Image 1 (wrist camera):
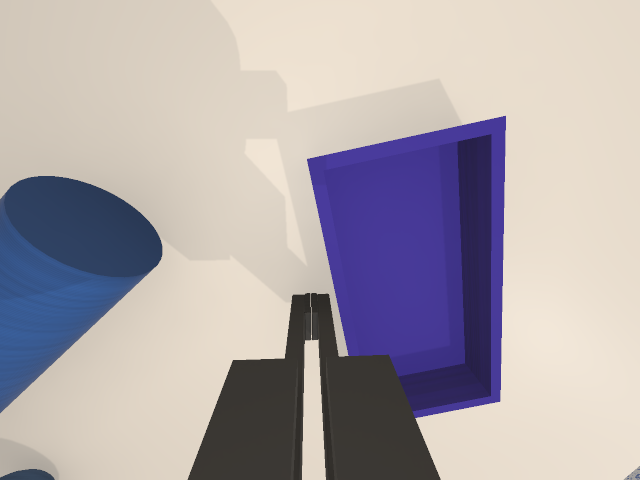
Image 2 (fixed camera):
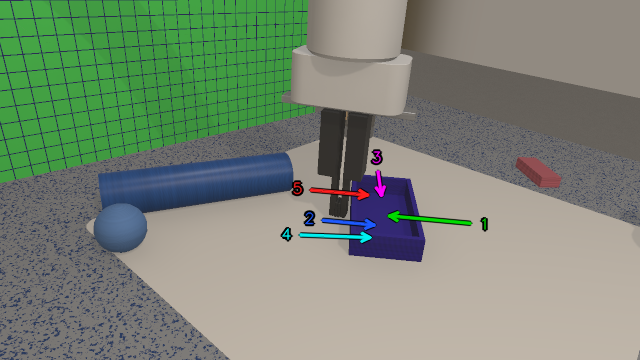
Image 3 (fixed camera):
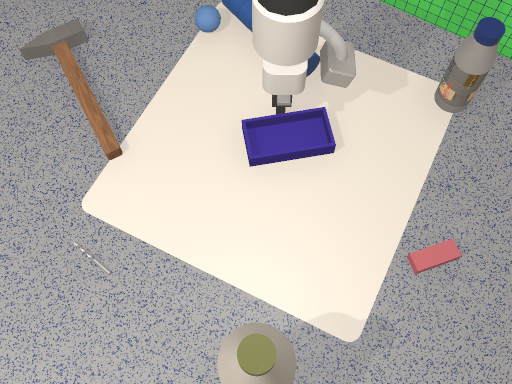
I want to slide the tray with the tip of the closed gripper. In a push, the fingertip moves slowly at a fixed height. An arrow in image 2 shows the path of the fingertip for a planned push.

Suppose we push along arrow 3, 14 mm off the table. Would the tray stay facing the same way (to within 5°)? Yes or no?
Yes

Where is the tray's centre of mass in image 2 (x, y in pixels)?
(382, 215)
